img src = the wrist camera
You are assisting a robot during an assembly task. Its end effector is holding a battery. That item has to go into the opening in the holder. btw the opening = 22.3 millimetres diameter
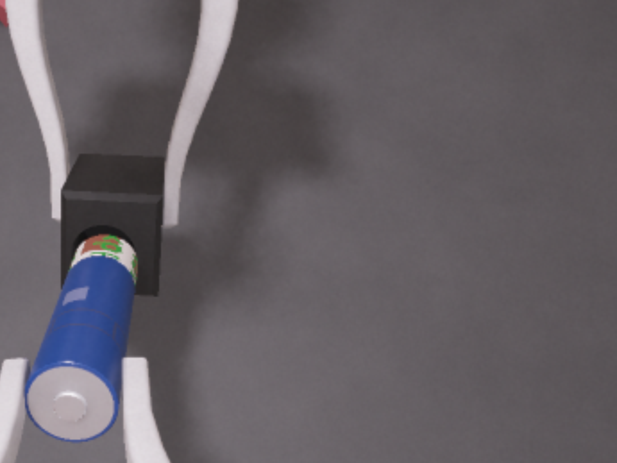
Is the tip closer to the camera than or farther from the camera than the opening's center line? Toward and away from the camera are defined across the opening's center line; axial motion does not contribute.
closer

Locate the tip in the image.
(105, 264)

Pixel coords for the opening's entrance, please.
(103, 255)

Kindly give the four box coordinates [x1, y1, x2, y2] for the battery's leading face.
[74, 234, 138, 292]

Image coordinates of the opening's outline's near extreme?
(110, 226)

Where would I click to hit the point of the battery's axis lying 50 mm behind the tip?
(83, 351)

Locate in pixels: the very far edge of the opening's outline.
(97, 283)

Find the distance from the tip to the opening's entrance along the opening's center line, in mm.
10.4 mm

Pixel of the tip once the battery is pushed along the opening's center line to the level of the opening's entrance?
(108, 251)
